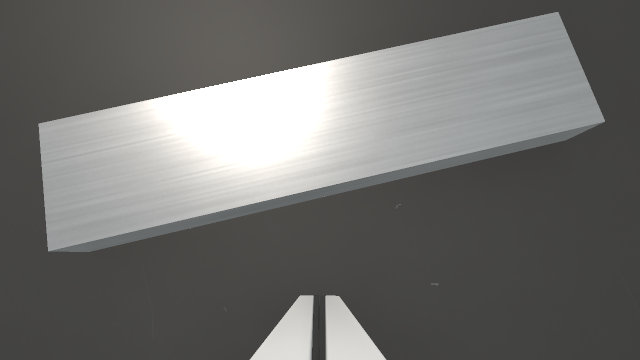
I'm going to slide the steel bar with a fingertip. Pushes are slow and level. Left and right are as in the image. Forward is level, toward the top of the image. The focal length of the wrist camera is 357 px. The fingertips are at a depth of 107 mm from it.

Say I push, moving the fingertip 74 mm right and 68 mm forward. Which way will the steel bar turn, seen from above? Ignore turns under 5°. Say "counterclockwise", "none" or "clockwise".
counterclockwise

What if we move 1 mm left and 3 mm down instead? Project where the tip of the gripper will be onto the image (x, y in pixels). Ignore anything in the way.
(316, 299)

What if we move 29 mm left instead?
(222, 300)
